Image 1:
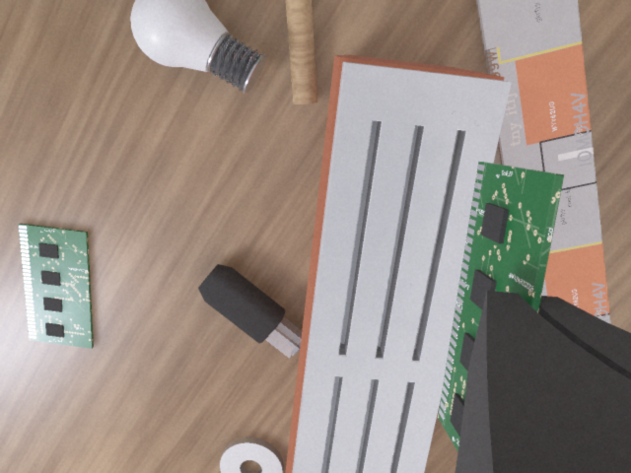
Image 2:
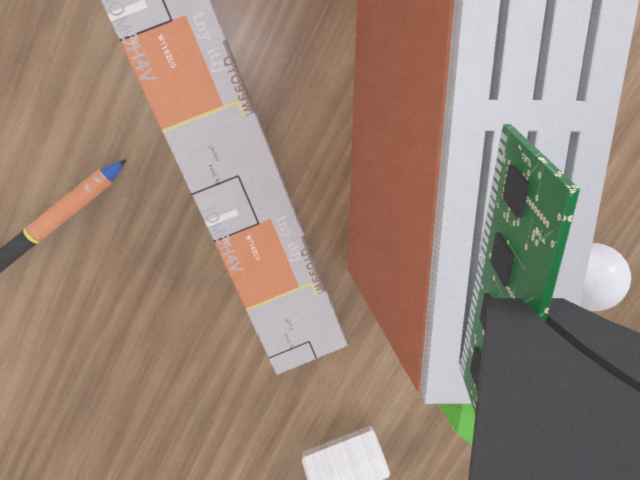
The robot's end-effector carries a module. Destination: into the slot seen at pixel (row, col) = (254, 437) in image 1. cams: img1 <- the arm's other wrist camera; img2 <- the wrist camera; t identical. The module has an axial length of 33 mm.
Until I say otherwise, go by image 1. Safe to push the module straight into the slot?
Not yet. Tilt the module's rear end 3° left and 8° down in the image, pivoting on its leading end. Shift the module 2.4 mm left and 4.9 mm up in the image. Then push it straight in.
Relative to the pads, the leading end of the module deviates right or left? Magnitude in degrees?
2° left
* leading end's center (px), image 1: [460, 295]
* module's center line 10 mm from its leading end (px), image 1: [476, 309]
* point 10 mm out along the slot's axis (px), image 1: [447, 270]
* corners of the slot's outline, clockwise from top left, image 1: [457, 132], [466, 133], [420, 359], [412, 359]
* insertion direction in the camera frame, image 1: [-0.03, -0.33, 0.94]
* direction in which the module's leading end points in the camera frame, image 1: [-0.08, -0.20, 0.98]
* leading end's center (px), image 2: [482, 260]
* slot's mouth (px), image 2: [475, 257]
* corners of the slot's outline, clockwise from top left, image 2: [485, 133], [494, 133], [466, 364], [458, 364]
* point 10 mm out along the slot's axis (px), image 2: [488, 273]
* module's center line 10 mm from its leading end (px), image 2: [494, 284]
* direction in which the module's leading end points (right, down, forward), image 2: [0.00, -0.47, 0.88]
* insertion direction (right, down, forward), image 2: [-0.03, -0.33, 0.94]
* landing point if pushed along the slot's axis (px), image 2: [465, 239]
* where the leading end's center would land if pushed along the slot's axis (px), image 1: [445, 272]
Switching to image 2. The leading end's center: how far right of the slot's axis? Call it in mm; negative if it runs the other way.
-2.9
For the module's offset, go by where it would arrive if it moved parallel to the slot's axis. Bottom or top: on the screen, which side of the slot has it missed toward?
top
